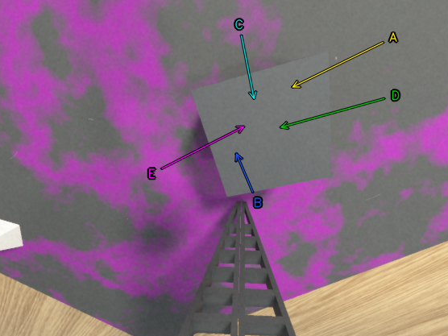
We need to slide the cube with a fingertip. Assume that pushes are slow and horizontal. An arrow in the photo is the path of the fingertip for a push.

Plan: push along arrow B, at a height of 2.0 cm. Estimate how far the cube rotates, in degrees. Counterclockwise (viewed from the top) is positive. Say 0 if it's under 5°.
-19
